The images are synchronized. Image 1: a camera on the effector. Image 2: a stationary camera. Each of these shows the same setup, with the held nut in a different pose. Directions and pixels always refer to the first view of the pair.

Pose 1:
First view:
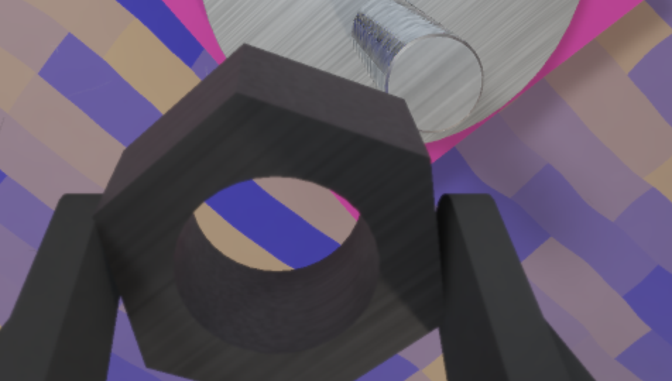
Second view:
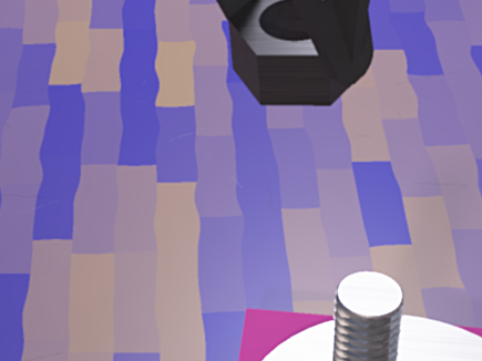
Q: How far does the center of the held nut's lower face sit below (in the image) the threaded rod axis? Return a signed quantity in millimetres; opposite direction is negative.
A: 0.2
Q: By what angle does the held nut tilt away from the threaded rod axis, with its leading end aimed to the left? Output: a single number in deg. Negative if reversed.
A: -0.3
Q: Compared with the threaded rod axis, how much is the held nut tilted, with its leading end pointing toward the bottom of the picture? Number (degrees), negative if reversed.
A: -5.3

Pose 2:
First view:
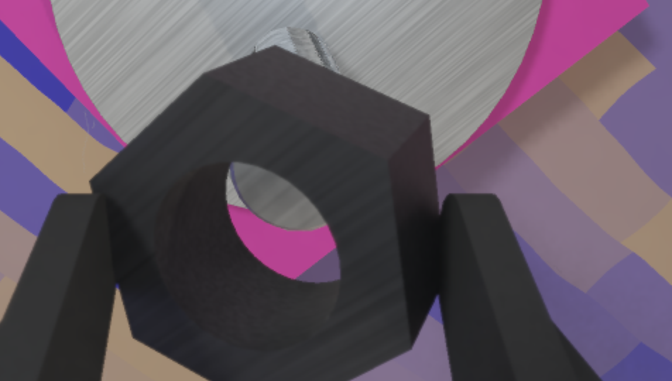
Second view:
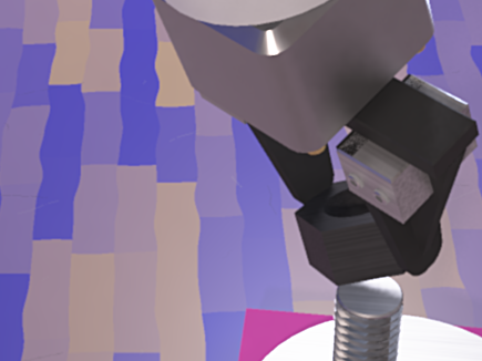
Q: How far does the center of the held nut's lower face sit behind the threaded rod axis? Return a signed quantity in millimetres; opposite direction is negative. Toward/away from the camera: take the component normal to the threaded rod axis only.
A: 0.0
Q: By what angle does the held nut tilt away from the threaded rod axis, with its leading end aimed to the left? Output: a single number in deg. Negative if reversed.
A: -22.7

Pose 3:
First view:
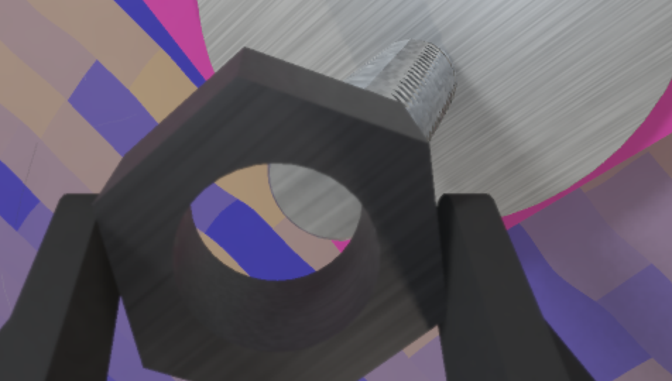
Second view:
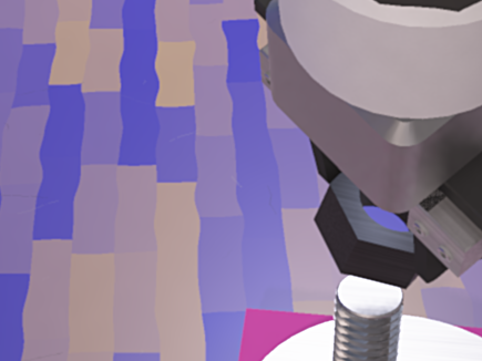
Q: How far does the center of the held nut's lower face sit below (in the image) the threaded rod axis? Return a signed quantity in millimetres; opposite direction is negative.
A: -2.8
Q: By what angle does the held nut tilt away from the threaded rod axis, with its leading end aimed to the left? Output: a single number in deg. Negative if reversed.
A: 18.7
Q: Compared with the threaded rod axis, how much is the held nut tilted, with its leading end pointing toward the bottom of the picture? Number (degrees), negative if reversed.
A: -0.1
